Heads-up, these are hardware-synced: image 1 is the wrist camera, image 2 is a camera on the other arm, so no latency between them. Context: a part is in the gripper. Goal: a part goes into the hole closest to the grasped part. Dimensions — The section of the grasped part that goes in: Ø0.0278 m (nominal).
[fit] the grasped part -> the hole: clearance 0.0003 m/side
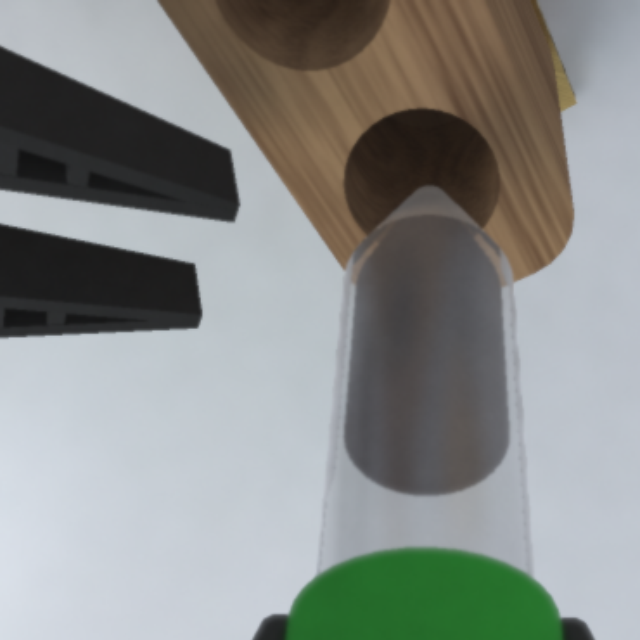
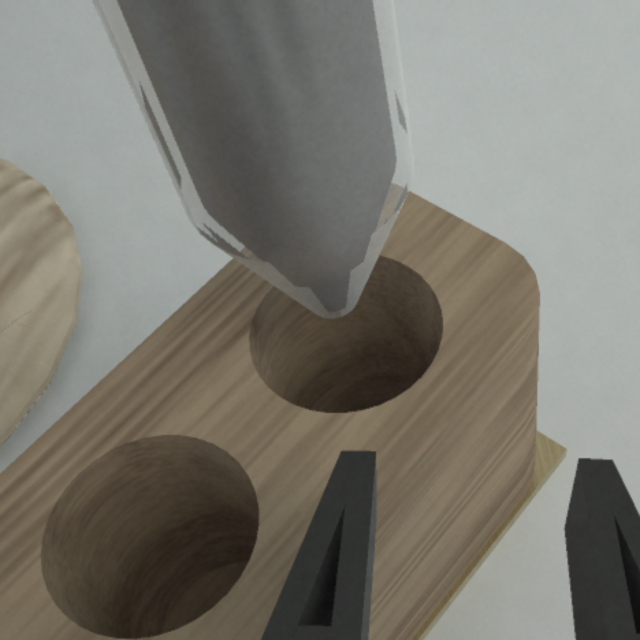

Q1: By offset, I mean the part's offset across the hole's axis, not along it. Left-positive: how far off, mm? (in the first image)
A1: -1.4 mm
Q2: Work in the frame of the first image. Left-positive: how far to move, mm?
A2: 1.4 mm
